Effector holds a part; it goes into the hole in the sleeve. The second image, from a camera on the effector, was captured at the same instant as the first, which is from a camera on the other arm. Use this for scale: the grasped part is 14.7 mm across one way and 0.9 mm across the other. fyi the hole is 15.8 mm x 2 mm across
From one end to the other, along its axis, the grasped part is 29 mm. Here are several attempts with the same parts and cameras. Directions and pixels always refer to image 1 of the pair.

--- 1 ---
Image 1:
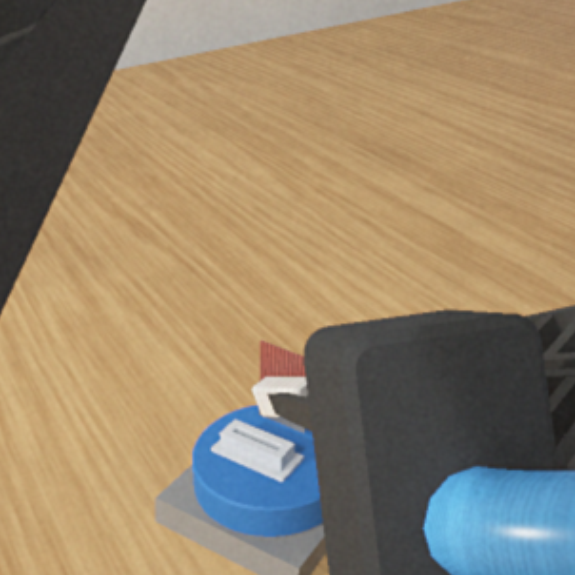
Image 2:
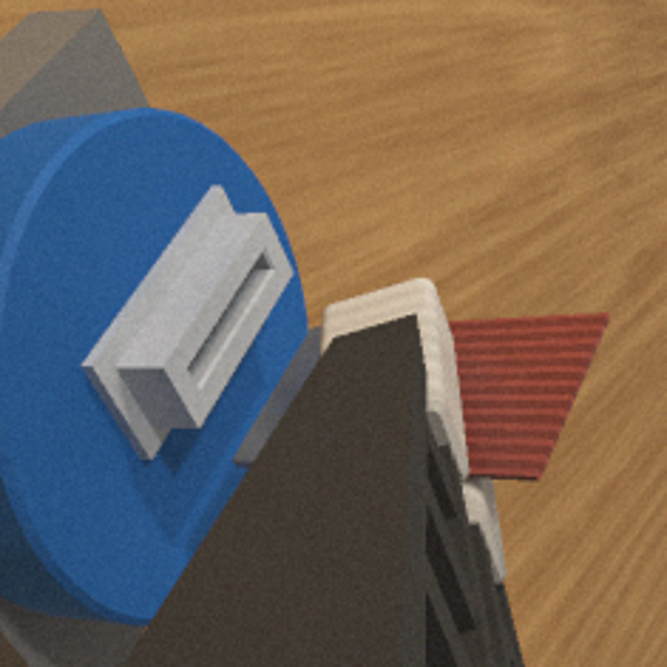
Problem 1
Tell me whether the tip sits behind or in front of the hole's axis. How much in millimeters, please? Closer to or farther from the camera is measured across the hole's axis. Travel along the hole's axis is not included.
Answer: in front, 0.6 mm

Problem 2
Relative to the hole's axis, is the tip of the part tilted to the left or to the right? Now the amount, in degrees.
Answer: left, 2°
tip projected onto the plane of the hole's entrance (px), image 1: (282, 438)

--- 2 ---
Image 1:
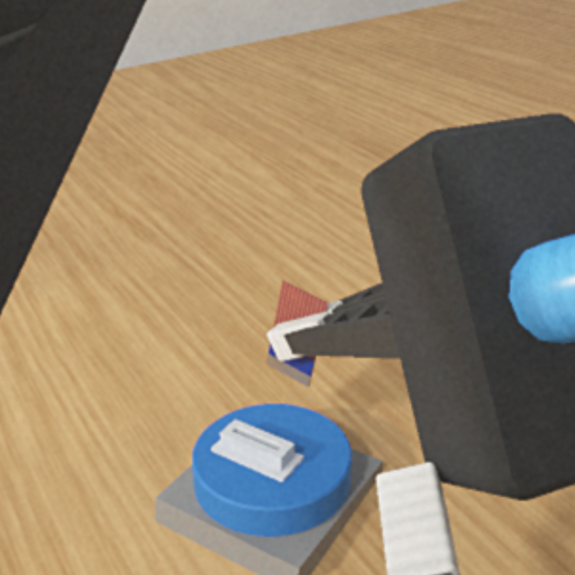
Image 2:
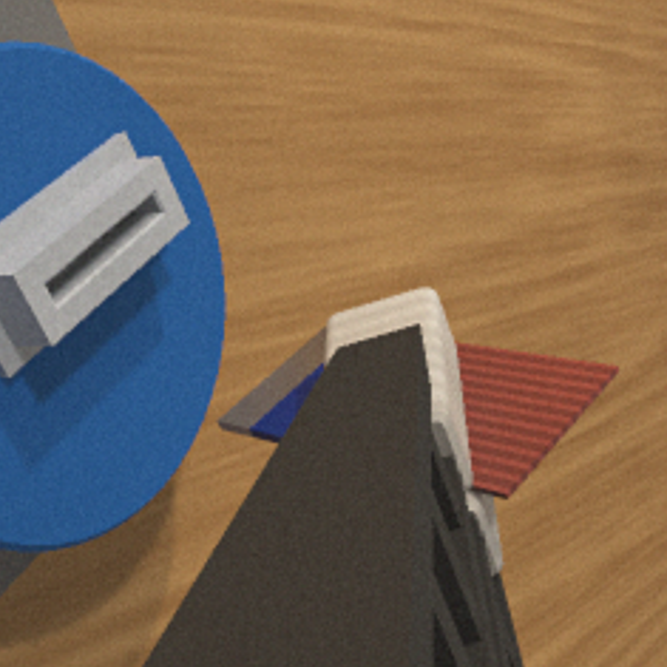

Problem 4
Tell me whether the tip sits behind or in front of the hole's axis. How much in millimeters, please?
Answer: behind, 7.6 mm

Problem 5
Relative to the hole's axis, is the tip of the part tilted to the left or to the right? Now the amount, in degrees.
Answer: left, 9°
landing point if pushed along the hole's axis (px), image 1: (288, 420)

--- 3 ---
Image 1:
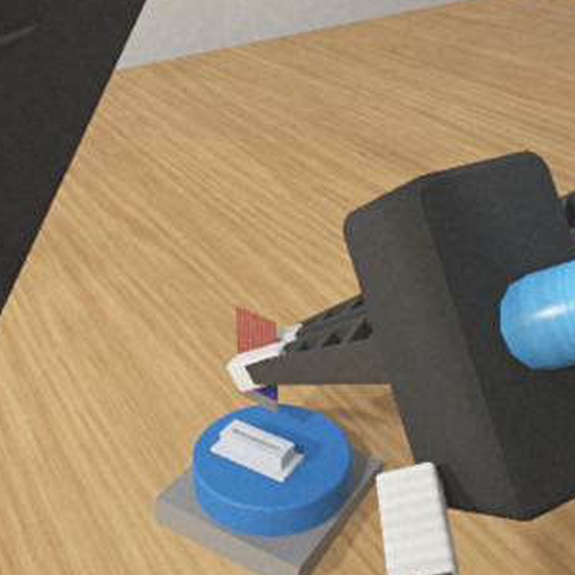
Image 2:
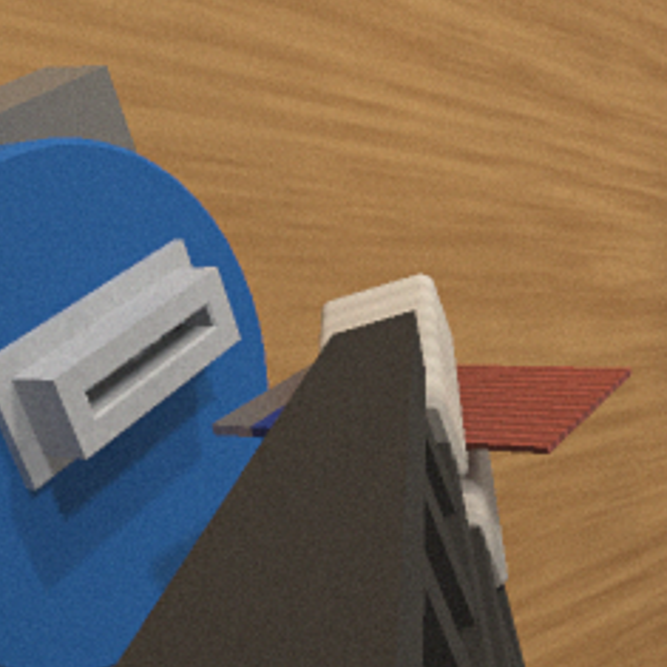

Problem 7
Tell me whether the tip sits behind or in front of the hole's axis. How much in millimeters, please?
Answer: behind, 5.8 mm

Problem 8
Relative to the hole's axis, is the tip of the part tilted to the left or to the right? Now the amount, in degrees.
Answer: 0°
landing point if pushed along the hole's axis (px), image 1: (258, 425)
